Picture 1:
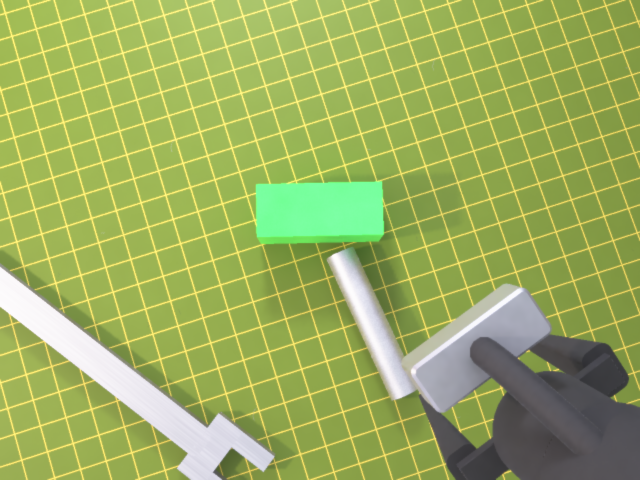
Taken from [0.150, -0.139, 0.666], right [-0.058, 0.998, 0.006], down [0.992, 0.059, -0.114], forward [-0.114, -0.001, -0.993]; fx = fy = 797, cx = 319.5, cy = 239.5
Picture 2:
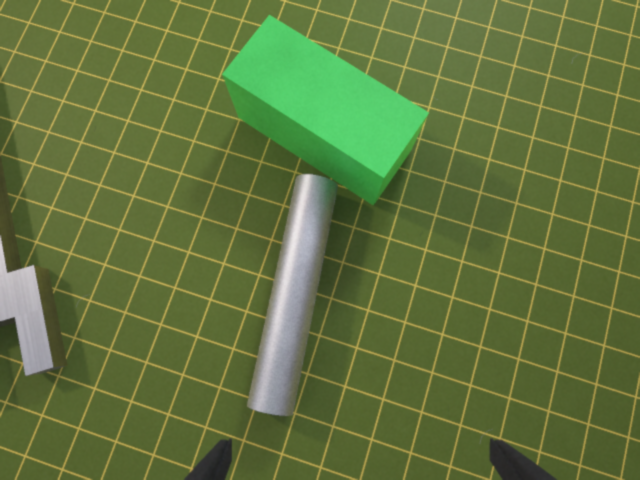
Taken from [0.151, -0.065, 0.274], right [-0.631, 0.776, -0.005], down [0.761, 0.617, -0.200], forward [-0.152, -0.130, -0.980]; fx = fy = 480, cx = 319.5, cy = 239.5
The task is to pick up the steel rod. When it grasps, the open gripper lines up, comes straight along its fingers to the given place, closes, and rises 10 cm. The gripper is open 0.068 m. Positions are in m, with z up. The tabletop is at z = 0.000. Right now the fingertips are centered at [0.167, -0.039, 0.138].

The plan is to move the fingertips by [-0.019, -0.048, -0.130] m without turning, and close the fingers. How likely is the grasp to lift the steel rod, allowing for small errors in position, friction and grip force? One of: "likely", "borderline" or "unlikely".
likely

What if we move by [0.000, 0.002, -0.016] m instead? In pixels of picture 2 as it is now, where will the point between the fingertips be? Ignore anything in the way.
[361, 441]

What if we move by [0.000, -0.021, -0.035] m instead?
[304, 384]

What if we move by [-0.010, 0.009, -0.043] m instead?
[387, 415]

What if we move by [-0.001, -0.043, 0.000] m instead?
[240, 342]
